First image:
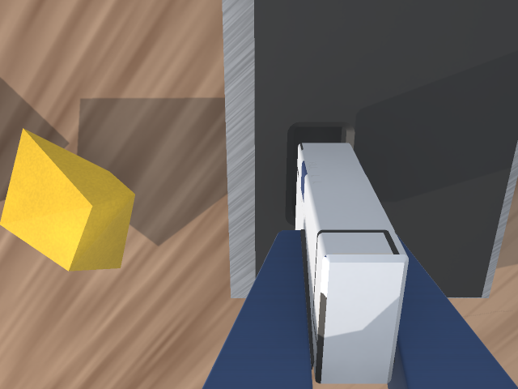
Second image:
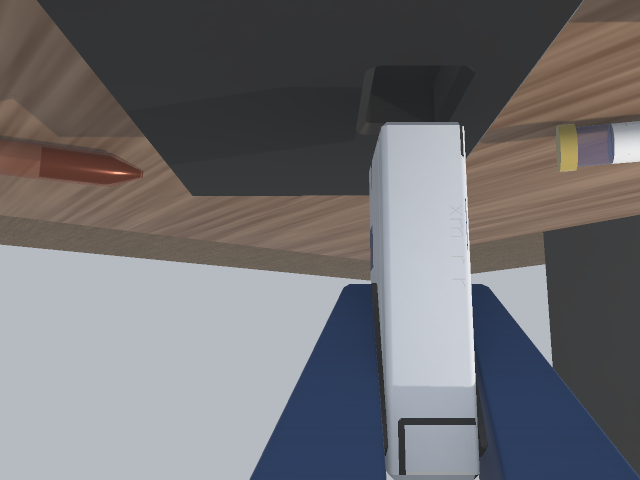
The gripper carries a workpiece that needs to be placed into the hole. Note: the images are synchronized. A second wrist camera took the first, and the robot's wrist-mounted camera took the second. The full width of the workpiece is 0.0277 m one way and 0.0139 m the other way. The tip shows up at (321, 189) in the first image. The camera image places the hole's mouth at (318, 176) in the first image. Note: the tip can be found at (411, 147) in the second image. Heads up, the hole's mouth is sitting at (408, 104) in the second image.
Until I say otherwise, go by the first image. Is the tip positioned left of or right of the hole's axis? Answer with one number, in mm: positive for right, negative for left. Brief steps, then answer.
Tip at (321, 189), hole at (318, 176)
Gap along the axis ≈ 8.6 mm
Pushed straight in, it lands at (318, 177)
Its miss has a component of 0.8 px left
Scale that way ≈ 3.46 px/mm
Offset = 0.8 / 3.46 = 0.2 mm
=> -0.2

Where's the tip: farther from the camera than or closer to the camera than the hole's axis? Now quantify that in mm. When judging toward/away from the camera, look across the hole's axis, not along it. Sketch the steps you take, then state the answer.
The first image: tip at (321, 189), hole at (318, 176)
The second image: tip at (411, 147), hole at (408, 104)
Let g be the gap along the axis, d the offset away from the first image's camera, and s the offset to the right in the first image
s ≈ -0.2 mm
In the first image it looks 3.7 mm out along the axis: 0.4 g + 0.92 d = 3.7
In the second image it looks 7.8 mm out along the axis: 0.92 g - 0.38 d + 0.06 s = 7.8
Solving: g = 8.6 mm, d = 0.3 mm
=> Farther, 0.3 mm
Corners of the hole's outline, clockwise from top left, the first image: (294, 128), (348, 128), (340, 220), (291, 220)
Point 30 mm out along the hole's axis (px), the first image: (332, 225)
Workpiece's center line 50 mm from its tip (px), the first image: (352, 301)
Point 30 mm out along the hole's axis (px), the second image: (413, 259)
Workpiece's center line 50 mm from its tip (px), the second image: (419, 421)
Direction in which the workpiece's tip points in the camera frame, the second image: [0.00, -0.98, 0.18]
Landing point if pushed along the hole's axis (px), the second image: (409, 104)

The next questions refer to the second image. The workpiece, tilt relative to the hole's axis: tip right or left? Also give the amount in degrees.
0 degrees

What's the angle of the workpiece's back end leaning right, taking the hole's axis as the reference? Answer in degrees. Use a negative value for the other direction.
0
